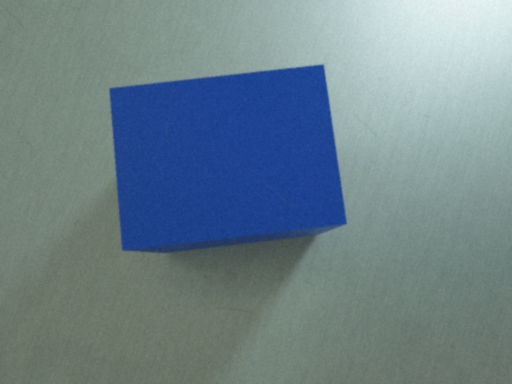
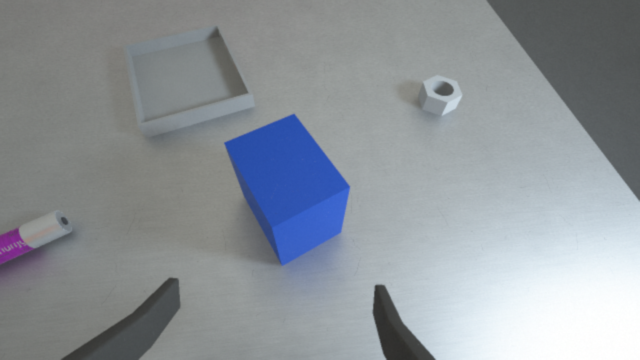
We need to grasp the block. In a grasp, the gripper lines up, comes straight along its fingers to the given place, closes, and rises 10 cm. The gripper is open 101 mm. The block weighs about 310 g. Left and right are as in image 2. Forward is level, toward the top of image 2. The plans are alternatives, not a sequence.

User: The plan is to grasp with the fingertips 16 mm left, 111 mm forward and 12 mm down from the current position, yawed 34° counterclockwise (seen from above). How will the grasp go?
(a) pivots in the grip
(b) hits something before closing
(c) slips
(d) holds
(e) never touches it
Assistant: d

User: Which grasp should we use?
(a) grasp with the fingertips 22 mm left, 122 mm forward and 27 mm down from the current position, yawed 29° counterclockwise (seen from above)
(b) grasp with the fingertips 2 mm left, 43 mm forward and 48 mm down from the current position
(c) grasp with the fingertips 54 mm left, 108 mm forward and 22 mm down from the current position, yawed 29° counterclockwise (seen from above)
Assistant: (a)

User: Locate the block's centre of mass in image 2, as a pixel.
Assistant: (288, 191)

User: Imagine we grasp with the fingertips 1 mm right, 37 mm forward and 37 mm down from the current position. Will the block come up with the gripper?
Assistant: No

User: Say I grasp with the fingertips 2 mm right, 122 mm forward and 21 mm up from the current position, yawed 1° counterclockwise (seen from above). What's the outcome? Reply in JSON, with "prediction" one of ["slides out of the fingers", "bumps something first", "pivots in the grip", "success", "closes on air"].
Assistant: {"prediction": "closes on air"}

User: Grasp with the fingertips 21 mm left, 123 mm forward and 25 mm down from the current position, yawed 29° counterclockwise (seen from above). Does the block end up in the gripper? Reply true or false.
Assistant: true
